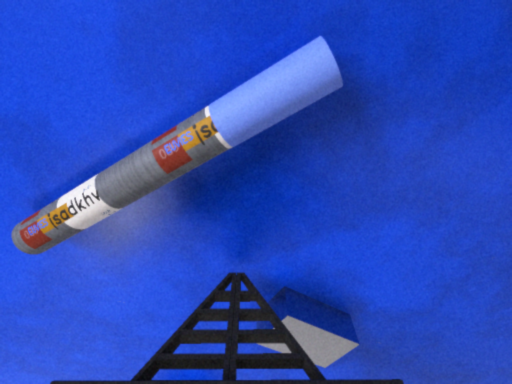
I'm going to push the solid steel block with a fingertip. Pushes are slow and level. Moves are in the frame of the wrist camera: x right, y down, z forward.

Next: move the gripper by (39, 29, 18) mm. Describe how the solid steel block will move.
It slides, and turns clockwise by about 35° (seen from above).
